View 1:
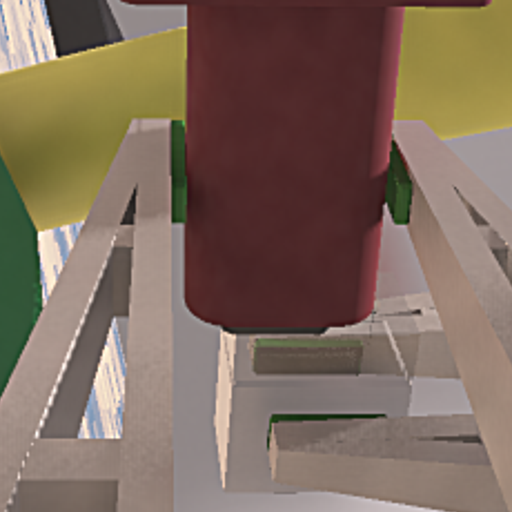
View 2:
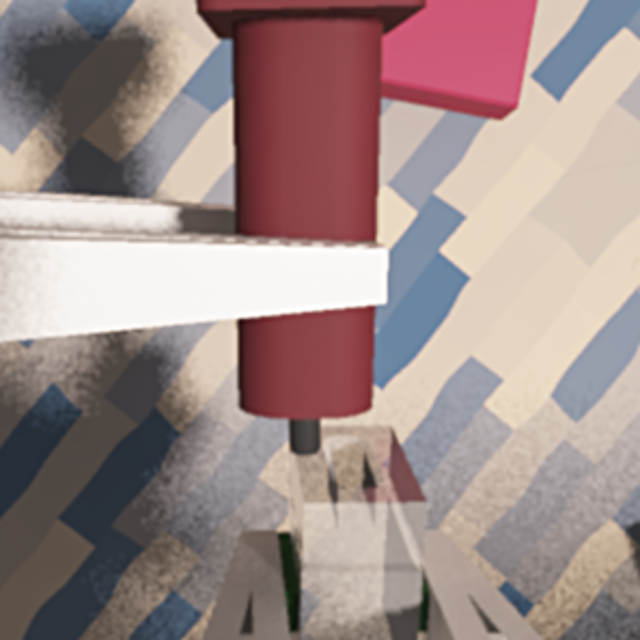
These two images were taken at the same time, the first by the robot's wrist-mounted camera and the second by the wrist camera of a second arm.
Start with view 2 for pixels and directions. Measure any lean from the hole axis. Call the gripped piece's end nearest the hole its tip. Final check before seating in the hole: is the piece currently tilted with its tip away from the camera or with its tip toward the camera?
It is tilted with its tip 2° toward the camera.
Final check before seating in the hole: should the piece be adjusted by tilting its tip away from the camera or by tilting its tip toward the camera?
It should be adjusted by tilting its tip 2° away from the camera.
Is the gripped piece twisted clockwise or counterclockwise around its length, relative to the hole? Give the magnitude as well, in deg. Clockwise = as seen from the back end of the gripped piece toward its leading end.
Clockwise, 3°
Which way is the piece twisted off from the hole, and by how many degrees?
Clockwise, 3°
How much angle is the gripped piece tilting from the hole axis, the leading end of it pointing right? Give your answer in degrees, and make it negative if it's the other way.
+1
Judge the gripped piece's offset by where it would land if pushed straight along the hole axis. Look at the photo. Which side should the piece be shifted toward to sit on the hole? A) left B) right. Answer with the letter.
B
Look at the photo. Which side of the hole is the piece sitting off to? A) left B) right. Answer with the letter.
A
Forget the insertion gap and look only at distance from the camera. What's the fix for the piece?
Move it toward the camera.
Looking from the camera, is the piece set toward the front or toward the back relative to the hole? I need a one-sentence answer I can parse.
It is set toward the back.
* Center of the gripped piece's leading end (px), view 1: (274, 325)
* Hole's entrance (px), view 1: (318, 302)
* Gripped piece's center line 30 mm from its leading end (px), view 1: (287, 92)
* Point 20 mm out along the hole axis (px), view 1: (335, 155)
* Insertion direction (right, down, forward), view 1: [-0.04, 0.93, 0.35]
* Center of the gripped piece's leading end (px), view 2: (303, 436)
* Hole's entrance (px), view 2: (352, 460)
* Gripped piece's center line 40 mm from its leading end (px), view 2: (305, 60)
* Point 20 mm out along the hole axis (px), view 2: (360, 274)
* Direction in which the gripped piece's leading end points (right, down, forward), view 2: [0.02, 0.96, 0.30]
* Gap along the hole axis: 0 mm
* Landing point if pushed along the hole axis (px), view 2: (303, 439)
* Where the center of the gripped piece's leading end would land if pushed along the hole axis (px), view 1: (274, 328)
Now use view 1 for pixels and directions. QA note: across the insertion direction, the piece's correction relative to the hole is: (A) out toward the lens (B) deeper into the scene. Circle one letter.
B
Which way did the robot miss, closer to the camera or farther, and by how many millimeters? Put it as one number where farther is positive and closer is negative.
-6 mm
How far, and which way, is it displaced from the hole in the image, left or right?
5 mm left
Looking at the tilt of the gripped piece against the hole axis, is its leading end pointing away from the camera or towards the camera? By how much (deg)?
Away, 1°
